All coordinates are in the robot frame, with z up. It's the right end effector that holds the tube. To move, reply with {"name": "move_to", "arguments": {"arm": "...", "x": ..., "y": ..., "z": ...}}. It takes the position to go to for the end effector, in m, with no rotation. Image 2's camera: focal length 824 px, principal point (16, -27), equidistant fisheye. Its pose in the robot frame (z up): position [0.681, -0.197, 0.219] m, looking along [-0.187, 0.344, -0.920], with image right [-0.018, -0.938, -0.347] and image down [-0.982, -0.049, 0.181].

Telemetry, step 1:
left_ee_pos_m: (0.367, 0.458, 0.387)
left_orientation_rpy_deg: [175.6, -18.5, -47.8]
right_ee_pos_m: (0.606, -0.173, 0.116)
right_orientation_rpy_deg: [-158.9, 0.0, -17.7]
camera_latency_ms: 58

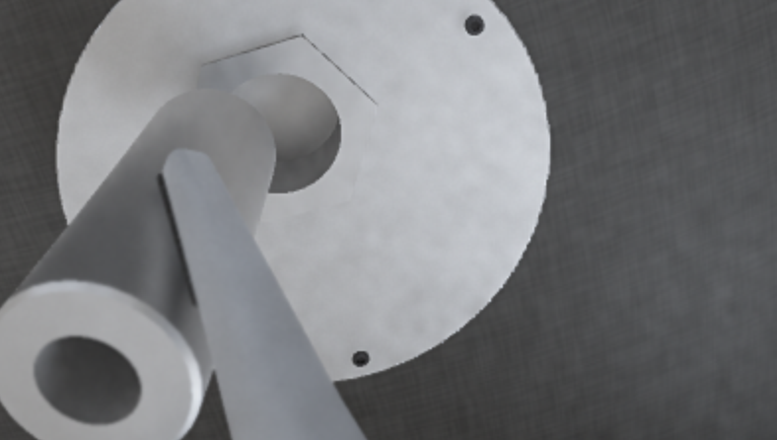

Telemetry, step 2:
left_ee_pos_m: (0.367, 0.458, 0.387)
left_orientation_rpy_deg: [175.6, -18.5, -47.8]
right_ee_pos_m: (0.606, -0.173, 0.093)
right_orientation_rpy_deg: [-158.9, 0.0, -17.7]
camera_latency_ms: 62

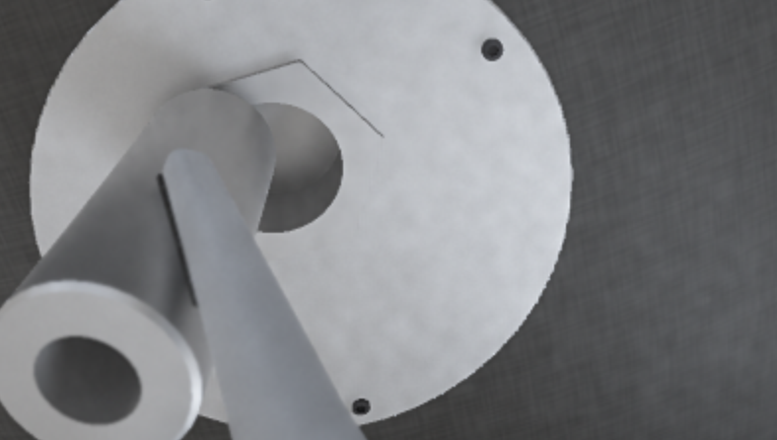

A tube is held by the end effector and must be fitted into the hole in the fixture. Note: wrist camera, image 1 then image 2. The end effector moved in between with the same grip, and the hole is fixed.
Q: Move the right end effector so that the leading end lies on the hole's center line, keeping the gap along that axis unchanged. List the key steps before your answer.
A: Now at (0.606, -0.173, 0.093)
Move by (-0.004, -0.015, 0.000)
x: 0.606 - 0.004 = 0.602
y: -0.173 - 0.015 = -0.188
z: 0.093 + 0.000 = 0.093
Answer: {"name": "move_to", "arguments": {"arm": "right", "x": 0.602, "y": -0.188, "z": 0.093}}

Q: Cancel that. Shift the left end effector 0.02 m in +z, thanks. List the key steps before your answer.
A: Now at (0.367, 0.458, 0.387)
Move by (0.000, 0.000, 0.020)
x: 0.367 + 0.000 = 0.367
y: 0.458 + 0.000 = 0.458
z: 0.387 + 0.020 = 0.407
Answer: {"name": "move_to", "arguments": {"arm": "left", "x": 0.367, "y": 0.458, "z": 0.407}}
